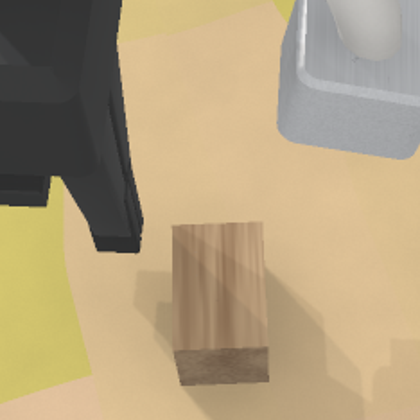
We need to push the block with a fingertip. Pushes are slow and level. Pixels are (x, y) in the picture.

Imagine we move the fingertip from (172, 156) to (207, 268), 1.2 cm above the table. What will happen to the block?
It slides along with almost no turn.
